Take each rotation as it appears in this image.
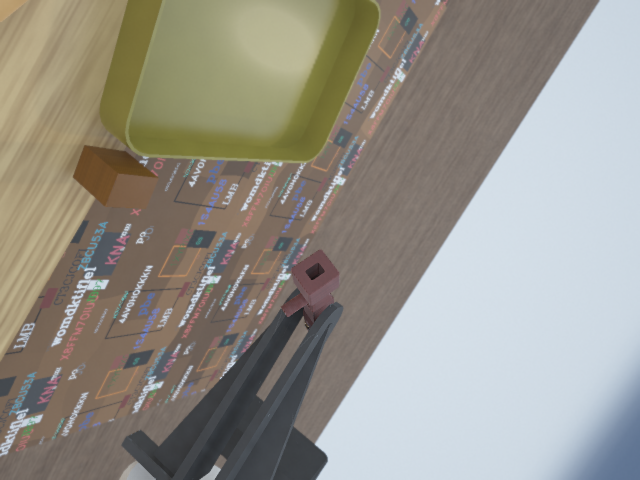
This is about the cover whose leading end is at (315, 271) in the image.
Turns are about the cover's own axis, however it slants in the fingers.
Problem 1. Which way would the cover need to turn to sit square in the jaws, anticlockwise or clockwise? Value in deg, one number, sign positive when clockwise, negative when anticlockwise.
-17
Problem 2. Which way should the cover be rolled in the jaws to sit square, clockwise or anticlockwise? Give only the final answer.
Anticlockwise
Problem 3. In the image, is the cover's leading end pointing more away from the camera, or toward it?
Toward
